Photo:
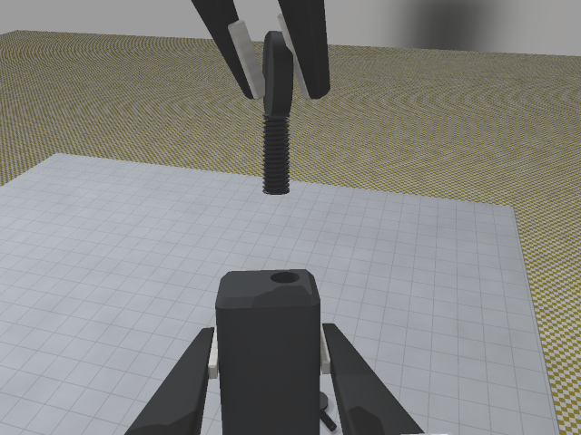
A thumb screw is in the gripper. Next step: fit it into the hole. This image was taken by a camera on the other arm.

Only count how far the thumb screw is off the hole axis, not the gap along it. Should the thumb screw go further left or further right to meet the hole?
right

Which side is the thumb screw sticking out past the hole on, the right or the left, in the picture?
left
